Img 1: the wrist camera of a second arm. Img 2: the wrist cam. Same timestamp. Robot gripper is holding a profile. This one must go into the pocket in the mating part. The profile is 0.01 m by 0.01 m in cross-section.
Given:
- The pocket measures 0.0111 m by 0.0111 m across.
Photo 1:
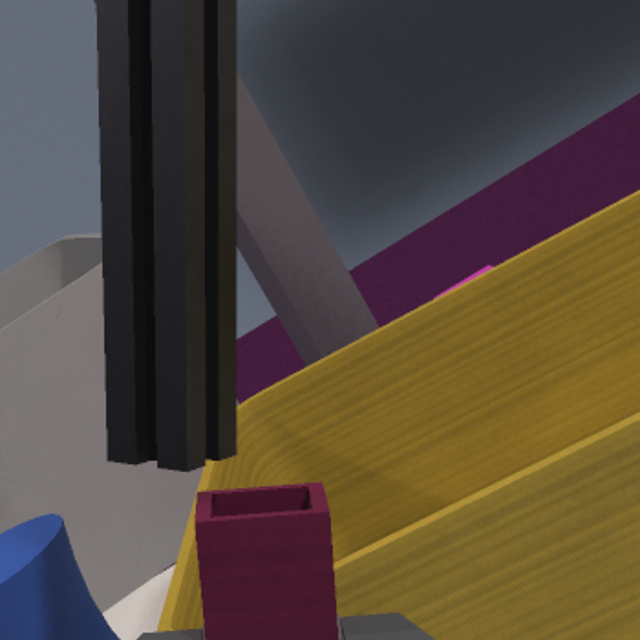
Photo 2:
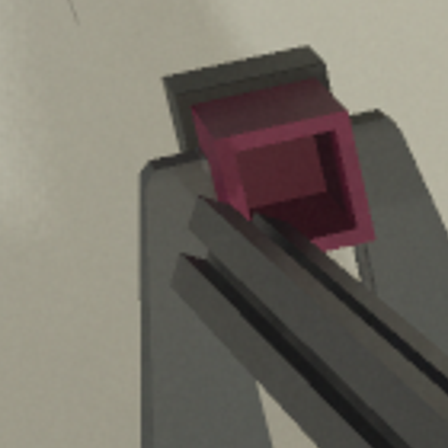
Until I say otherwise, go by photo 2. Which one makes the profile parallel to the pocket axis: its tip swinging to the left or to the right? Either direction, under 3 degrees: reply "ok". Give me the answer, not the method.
right
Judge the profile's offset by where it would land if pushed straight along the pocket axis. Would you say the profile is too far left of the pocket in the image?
Yes
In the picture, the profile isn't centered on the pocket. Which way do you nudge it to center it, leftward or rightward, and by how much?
Rightward, 8.4 mm
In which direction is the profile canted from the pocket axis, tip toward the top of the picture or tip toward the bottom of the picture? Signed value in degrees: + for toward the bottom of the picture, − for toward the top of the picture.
0
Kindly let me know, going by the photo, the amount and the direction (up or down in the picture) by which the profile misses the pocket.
Down, 4.8 mm
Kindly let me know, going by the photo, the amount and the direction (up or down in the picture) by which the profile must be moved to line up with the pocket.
Up, 4.8 mm
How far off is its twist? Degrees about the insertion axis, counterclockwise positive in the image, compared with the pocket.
-31
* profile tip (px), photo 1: (172, 458)
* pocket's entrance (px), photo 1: (261, 501)
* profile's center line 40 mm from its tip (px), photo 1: (168, 64)
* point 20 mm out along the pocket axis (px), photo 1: (246, 320)
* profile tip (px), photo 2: (229, 253)
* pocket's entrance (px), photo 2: (296, 190)
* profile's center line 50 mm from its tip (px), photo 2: (353, 371)
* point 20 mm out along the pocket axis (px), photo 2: (328, 231)
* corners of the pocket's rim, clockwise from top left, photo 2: (234, 152), (335, 129), (357, 228), (258, 252)
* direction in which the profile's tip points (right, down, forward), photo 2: [-0.38, -0.34, 0.86]
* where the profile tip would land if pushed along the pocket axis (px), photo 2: (221, 240)
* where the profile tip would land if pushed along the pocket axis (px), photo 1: (178, 515)
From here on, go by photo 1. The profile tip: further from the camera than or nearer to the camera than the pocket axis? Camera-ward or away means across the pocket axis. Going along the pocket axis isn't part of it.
nearer
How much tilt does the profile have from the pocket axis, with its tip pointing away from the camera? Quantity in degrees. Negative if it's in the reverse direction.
0
